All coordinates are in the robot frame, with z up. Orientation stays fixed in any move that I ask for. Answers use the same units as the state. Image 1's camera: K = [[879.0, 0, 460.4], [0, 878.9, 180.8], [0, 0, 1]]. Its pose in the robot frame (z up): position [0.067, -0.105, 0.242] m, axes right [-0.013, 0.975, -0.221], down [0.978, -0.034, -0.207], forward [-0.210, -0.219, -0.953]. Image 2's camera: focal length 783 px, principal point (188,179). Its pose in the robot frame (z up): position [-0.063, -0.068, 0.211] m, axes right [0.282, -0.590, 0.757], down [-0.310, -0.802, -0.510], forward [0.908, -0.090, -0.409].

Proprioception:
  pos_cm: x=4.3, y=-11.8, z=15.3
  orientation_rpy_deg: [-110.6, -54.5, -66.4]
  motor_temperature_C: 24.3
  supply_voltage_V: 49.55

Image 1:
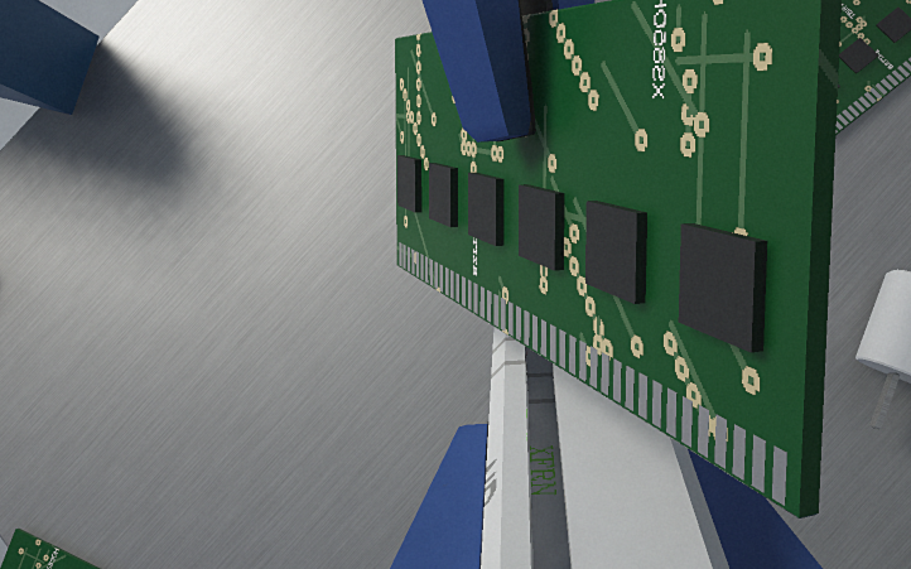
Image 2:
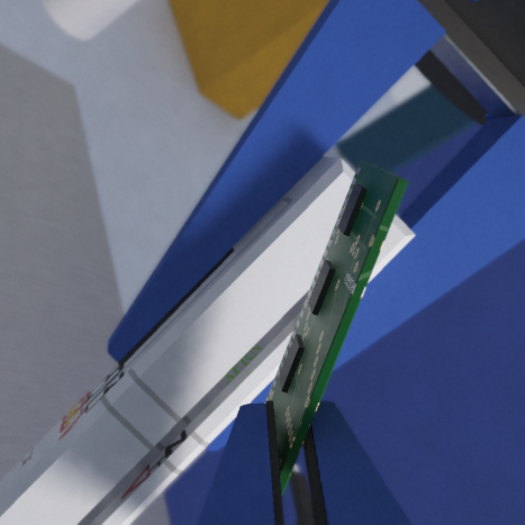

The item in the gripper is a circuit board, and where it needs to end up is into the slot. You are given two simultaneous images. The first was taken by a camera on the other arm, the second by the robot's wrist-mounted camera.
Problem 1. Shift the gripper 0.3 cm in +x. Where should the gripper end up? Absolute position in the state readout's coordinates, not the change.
x=4.6, y=-11.8, z=15.3

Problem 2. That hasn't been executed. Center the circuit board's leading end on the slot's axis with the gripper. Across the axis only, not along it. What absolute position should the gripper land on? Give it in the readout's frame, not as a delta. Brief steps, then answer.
Now at x=4.3, y=-11.8, z=15.3
Move by x=-0.7, y=-0.1, z=-1.4
x: 4.3 - 0.7 = 3.6
y: -11.8 - 0.1 = -11.9
z: 15.3 - 1.4 = 13.9
Answer: x=3.6, y=-11.9, z=13.9
